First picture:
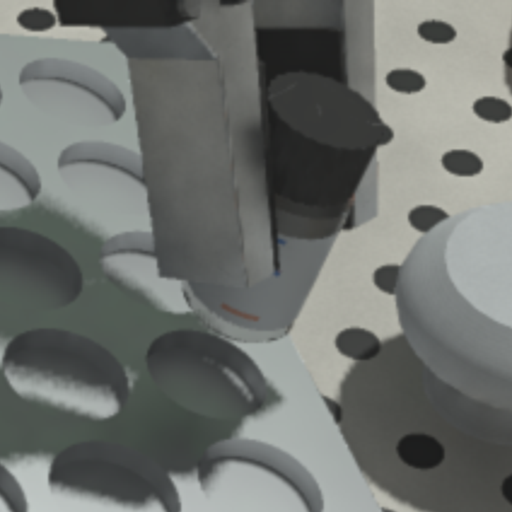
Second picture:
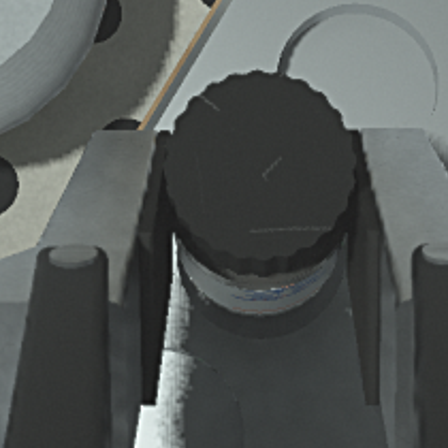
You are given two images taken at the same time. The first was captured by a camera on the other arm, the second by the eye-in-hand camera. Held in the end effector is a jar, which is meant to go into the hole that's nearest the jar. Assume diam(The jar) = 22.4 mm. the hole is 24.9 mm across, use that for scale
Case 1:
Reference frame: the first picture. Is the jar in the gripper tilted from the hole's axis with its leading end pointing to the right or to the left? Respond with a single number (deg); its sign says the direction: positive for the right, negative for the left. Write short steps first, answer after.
Leading end at [235, 309]
30 mm back along its center line: [294, 179]
If it were straight, that would be at [295, 179]
The difference has a component of 0.8 px to the left
At about 5.7 px/mm, that's 0.8 / 5.7 = 0.1 mm
Its rear end leans asin(0.1 / 30) = 0° that way
So: 0
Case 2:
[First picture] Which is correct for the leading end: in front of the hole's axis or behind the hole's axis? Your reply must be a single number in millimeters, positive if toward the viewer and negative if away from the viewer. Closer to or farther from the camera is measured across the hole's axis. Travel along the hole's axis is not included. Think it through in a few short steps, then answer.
Leading end at [235, 309], hole at [206, 373]
Gap along the axis ≈ 16.1 mm
Pushed straight in, it lands at [206, 371]
Its miss has a component of 1.4 px away from the viewer
Scale that way ≈ 3.18 px/mm
Offset = 1.4 / 3.18 = 0.4 mm
So: -0.4
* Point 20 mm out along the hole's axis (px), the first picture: [243, 295]
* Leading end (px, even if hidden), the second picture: [258, 234]
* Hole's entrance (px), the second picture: [261, 251]
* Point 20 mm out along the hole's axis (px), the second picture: [260, 226]
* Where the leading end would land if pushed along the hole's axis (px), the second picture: [259, 254]
